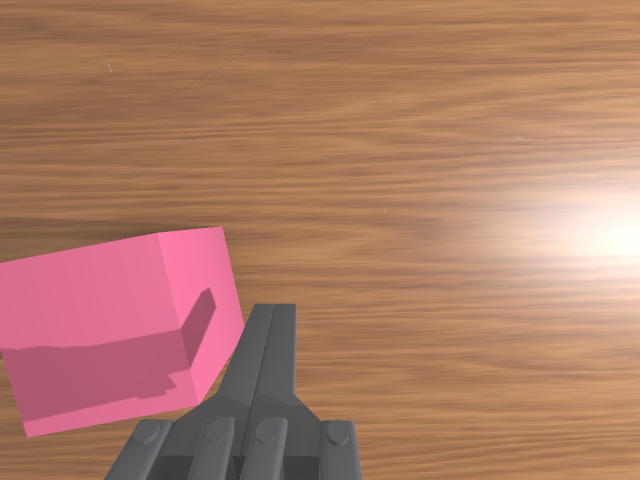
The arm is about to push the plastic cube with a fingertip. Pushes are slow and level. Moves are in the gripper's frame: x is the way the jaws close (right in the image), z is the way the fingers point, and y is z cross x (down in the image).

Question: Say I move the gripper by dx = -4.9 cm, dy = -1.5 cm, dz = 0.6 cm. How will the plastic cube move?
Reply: It slides, and turns counterclockwise by about 20° (seen from above).
